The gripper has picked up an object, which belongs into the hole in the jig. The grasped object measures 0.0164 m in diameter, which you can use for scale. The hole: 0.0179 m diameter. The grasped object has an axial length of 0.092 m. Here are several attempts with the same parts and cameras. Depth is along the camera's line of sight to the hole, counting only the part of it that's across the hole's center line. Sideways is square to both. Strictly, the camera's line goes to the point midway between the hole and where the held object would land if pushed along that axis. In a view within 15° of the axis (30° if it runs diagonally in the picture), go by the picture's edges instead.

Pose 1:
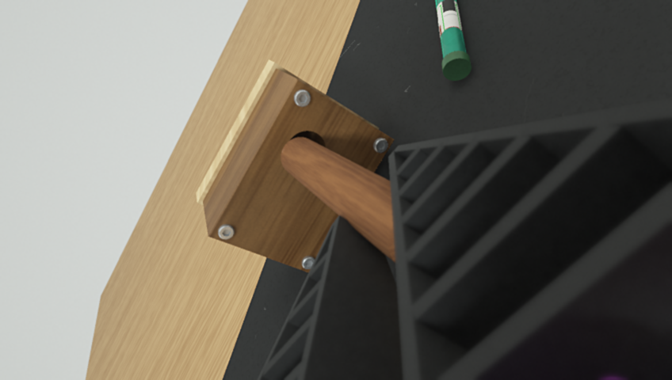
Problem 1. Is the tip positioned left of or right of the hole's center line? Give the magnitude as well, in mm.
Left, 4 mm
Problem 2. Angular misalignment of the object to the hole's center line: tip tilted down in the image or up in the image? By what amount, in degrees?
Down, 5 deg

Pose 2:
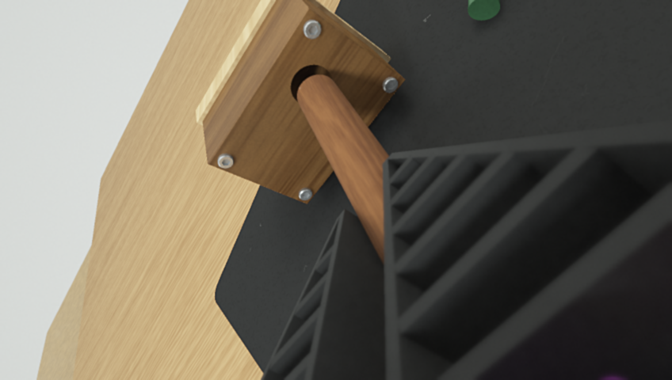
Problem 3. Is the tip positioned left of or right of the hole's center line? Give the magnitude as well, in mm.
0 mm
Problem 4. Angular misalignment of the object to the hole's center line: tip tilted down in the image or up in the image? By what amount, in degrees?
0 deg

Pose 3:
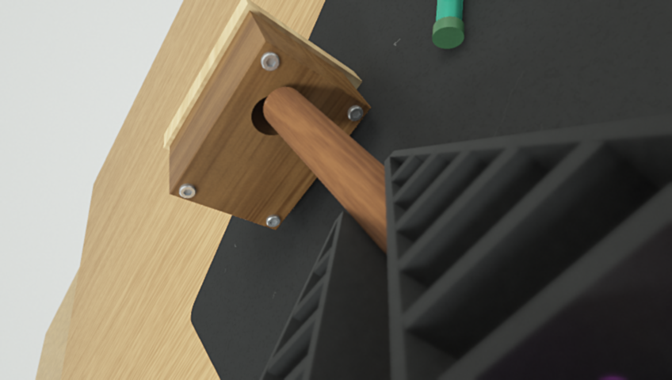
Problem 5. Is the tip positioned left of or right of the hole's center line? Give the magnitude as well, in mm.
Right, 5 mm

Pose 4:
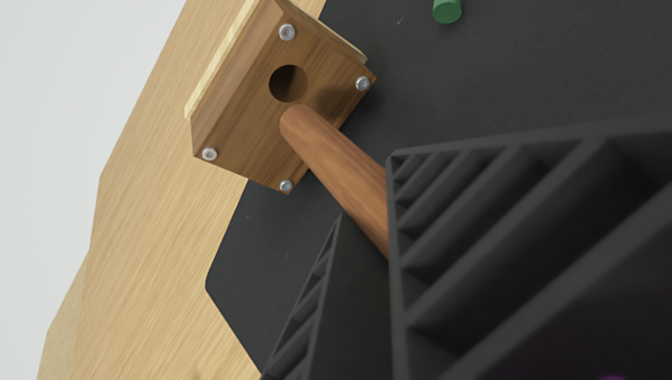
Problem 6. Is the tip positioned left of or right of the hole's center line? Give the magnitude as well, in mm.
Left, 4 mm
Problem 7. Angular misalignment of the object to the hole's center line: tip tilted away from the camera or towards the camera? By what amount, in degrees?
Away, 6 deg

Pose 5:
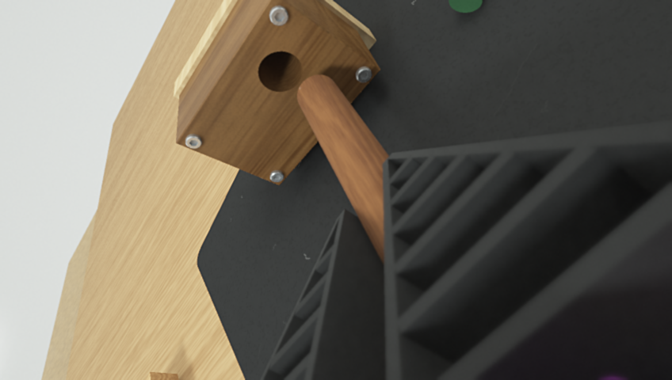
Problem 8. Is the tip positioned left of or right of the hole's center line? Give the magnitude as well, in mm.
Right, 11 mm
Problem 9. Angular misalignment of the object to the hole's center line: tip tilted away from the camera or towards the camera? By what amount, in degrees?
Away, 5 deg

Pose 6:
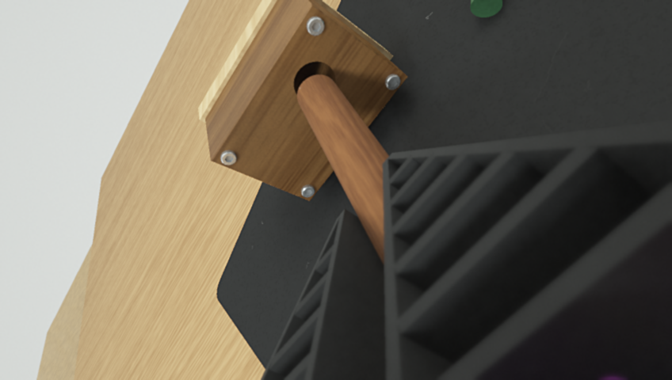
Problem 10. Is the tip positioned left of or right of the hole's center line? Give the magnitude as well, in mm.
Left, 2 mm
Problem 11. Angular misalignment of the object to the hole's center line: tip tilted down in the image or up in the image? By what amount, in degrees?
0 deg

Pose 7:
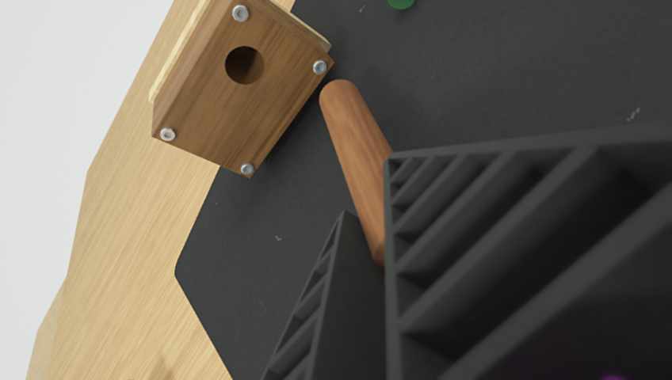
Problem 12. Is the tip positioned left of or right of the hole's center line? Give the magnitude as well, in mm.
Right, 29 mm
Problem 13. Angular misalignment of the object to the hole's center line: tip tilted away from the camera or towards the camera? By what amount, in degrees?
Away, 5 deg

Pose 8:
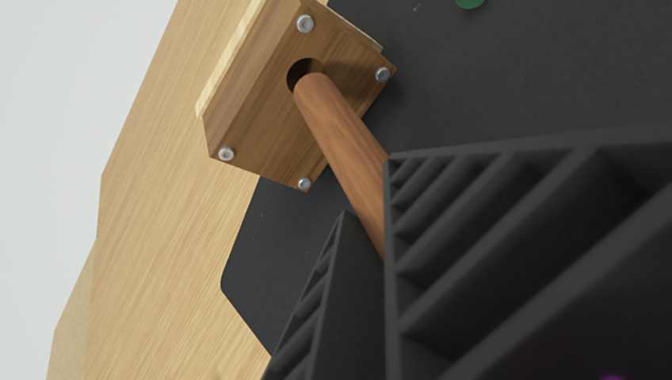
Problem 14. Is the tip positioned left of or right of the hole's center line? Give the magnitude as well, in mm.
Left, 2 mm
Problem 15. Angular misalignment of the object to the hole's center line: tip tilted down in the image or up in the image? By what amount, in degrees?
0 deg
